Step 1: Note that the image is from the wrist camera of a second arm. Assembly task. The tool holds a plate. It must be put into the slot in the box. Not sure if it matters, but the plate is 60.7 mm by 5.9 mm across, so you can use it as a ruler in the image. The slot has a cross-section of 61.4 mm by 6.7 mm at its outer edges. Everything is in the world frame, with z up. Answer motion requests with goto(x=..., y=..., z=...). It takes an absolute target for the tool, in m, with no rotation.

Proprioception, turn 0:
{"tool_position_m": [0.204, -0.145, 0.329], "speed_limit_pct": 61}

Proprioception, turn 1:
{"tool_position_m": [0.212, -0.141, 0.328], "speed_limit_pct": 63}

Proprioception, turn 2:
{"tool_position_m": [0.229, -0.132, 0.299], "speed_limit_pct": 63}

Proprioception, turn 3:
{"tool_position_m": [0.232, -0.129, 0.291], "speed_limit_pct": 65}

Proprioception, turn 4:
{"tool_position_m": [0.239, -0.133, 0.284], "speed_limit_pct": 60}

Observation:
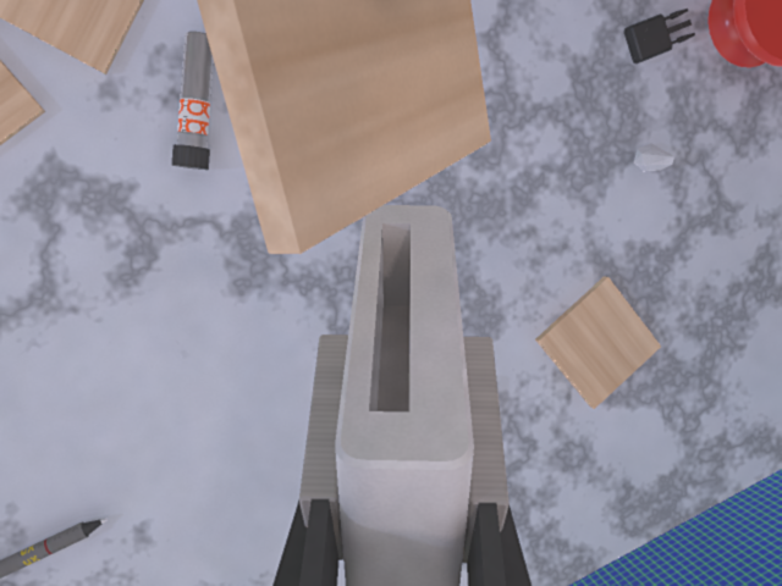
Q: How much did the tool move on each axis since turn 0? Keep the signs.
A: [0.035, 0.012, -0.045]
